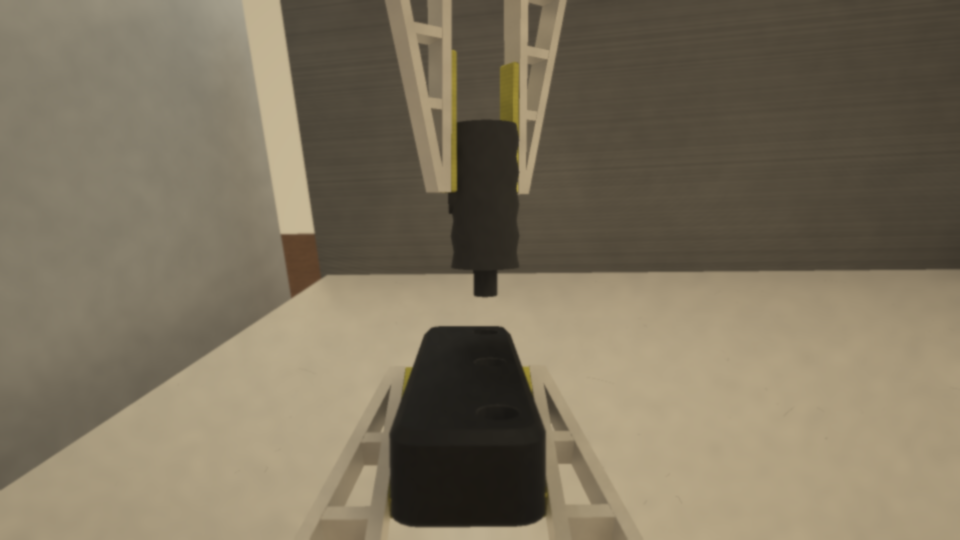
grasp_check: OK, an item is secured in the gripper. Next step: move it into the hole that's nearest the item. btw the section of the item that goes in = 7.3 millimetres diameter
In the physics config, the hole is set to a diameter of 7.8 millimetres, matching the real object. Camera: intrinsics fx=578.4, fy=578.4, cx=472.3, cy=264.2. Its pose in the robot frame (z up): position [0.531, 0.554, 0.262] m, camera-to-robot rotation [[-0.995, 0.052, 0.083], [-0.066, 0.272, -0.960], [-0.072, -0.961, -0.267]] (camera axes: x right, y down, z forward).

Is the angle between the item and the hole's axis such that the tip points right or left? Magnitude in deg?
0 deg
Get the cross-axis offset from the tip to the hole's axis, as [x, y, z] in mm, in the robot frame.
[0.0, 0.0, 0.0]
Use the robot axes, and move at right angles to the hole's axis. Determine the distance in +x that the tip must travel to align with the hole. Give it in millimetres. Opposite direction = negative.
0
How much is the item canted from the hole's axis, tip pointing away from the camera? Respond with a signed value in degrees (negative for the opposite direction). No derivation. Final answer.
0
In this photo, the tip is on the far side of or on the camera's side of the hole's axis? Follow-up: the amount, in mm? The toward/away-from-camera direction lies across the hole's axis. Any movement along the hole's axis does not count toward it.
0 mm
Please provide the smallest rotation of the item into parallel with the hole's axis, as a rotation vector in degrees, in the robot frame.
[0, 0, 0]
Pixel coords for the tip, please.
(485, 295)
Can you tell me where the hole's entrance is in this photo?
(485, 331)
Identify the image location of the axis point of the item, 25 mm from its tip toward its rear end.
(484, 213)
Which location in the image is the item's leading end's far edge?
(485, 293)
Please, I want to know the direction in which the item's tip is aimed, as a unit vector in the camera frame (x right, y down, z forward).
[0.01, 1.00, 0.09]
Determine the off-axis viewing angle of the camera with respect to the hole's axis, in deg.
78
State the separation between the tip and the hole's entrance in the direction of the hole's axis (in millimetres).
11
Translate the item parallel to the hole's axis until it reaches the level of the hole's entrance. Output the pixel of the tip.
(485, 331)
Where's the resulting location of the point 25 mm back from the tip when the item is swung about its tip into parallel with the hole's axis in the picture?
(485, 213)
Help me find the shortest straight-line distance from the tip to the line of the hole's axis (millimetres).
0
